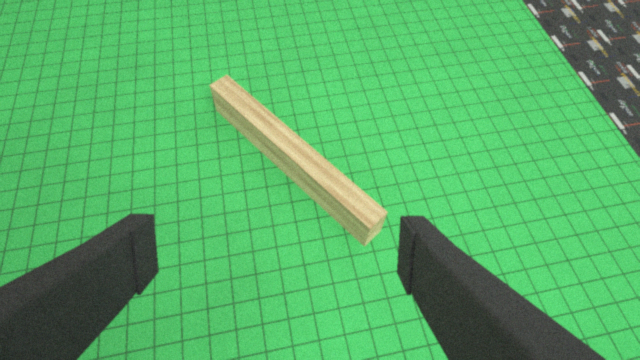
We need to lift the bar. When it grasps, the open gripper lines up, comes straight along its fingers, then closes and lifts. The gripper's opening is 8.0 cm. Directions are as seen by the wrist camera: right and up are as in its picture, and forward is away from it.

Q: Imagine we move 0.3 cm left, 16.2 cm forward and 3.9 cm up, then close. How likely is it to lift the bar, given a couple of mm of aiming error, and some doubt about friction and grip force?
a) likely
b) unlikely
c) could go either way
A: a

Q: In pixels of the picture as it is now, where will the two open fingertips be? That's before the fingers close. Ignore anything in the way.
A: (241, 155) and (350, 156)

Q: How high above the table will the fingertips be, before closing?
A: 1.0 cm

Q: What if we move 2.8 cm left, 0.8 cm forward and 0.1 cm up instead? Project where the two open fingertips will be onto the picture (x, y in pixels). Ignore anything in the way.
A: (87, 237) and (316, 238)

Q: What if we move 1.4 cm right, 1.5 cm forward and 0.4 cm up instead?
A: (212, 226) and (429, 228)

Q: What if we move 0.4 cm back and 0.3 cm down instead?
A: (150, 253) and (399, 255)

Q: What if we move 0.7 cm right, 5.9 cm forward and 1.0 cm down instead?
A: (222, 243) and (390, 244)
